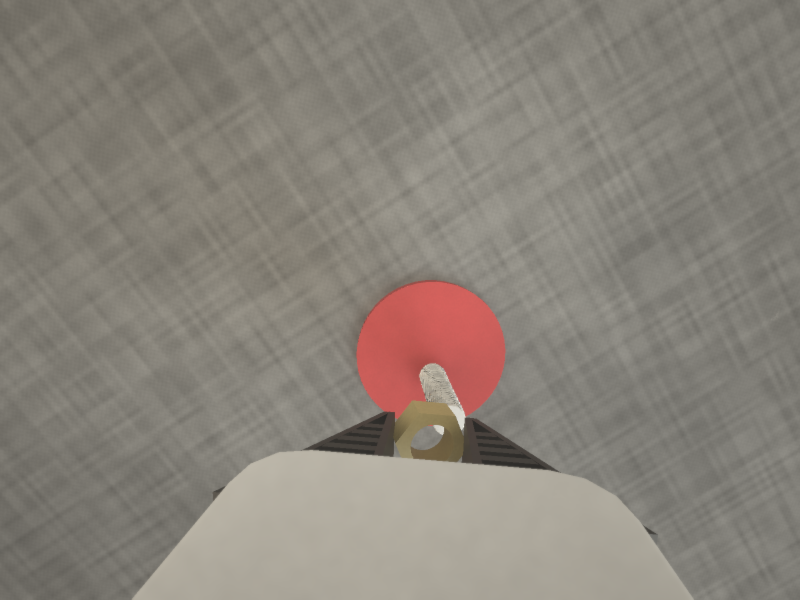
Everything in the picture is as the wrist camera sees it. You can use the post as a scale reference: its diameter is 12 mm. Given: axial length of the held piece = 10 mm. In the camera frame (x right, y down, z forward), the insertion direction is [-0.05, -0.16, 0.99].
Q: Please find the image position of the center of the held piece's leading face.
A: (424, 430)
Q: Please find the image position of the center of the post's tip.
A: (449, 420)
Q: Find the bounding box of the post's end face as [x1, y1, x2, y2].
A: [432, 405, 465, 436]
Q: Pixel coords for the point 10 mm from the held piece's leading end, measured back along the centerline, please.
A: (432, 445)
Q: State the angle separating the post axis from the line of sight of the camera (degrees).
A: 28 deg
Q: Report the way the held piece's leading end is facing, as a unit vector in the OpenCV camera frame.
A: [-0.17, -0.13, 0.98]
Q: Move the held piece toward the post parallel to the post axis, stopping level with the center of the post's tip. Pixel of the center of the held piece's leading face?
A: (420, 415)
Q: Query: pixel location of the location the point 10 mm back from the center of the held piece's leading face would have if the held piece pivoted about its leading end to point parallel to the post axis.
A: (427, 446)
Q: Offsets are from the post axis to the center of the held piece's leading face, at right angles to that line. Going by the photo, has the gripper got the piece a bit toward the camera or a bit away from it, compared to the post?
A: A bit toward the camera, 4.9 mm.
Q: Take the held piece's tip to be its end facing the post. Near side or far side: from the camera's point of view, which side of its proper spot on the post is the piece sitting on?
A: Near side
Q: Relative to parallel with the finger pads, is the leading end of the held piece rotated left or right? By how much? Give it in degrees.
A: left, 15 deg
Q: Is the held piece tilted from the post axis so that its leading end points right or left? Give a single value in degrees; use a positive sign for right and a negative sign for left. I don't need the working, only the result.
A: -7
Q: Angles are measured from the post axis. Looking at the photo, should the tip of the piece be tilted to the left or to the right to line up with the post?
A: To the right.
